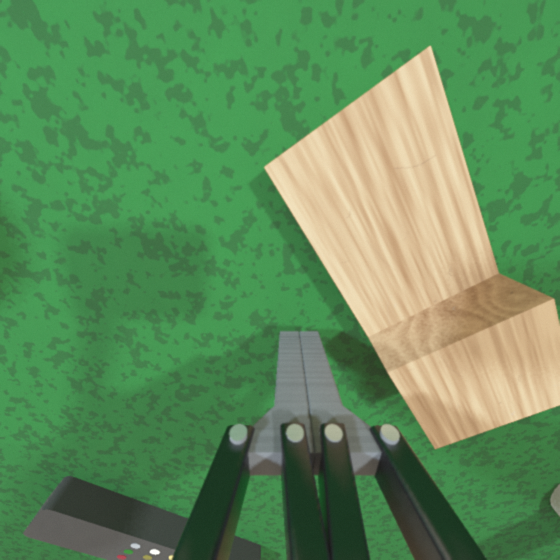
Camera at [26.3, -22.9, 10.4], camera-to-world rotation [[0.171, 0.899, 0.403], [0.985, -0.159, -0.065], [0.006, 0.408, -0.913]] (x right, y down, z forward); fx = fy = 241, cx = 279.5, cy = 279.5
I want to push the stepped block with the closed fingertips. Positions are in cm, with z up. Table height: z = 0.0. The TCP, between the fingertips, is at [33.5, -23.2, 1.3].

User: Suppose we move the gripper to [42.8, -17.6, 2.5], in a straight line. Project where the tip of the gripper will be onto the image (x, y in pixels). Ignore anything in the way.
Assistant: [422, 472]

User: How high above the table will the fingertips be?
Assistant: 2.5 cm

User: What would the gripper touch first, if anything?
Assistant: Nothing

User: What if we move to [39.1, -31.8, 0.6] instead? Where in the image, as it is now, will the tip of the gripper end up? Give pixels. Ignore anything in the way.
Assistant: [170, 426]

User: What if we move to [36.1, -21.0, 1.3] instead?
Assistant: [349, 375]
